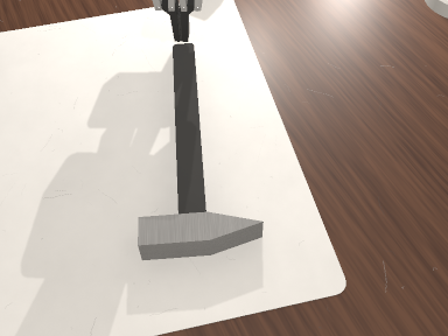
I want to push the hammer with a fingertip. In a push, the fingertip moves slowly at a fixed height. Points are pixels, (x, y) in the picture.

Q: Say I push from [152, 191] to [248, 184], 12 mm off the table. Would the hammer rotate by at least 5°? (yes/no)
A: yes
